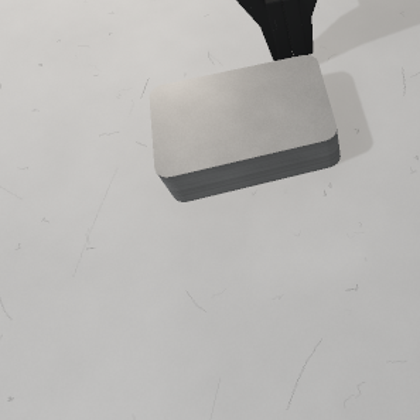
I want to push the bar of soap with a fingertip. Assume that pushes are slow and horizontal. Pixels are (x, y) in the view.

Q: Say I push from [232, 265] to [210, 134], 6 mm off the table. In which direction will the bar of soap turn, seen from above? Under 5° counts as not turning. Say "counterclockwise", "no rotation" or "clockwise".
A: clockwise
